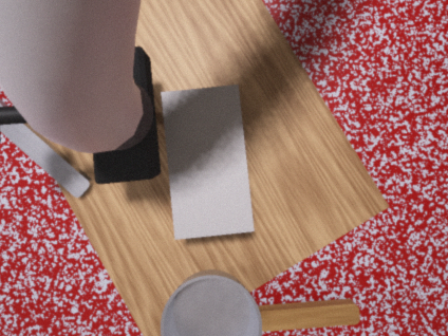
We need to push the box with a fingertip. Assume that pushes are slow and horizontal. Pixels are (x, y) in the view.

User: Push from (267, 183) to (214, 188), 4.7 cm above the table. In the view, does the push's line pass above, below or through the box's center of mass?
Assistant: Below it

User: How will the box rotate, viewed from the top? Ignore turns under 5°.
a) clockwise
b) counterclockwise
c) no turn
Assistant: a
